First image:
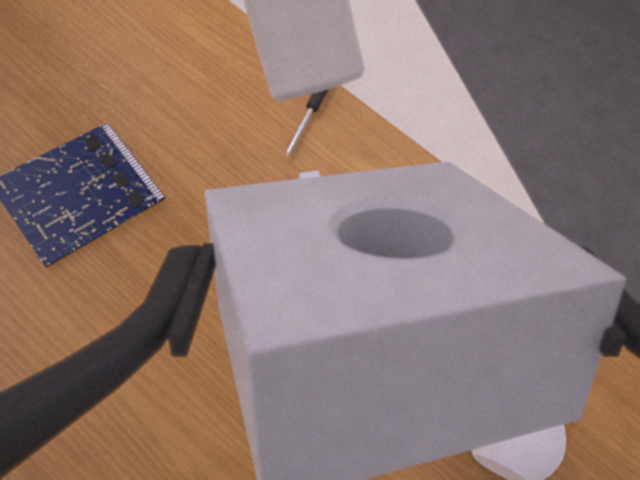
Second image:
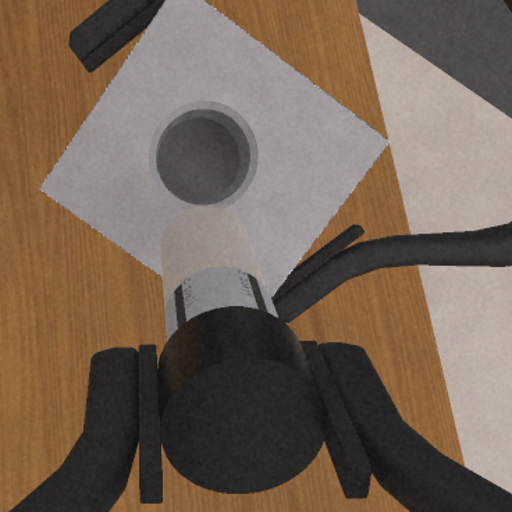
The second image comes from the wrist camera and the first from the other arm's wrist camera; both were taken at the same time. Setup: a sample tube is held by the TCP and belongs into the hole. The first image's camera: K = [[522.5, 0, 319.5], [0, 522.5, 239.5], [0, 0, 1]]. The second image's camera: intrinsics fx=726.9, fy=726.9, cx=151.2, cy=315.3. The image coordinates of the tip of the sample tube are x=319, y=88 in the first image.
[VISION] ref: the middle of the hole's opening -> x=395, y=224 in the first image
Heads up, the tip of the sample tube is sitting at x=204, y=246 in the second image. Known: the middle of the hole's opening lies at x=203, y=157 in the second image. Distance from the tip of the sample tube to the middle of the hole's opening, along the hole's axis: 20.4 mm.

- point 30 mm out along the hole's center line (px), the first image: x=408, y=35
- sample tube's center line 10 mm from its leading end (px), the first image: x=303, y=26
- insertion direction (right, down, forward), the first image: [0.01, 0.88, 0.48]
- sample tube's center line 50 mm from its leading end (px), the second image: x=238, y=403
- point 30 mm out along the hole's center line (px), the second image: x=211, y=152
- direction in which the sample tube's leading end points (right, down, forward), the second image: [-0.02, -0.47, 0.88]
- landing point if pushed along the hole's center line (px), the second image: x=199, y=237
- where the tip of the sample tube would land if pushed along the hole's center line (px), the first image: x=320, y=200

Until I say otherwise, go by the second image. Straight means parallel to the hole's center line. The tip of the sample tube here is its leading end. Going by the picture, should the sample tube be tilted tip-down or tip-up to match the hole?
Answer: tip-down

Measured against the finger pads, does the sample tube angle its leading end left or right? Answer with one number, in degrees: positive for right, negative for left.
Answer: 0.0

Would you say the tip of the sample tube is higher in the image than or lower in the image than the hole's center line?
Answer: lower
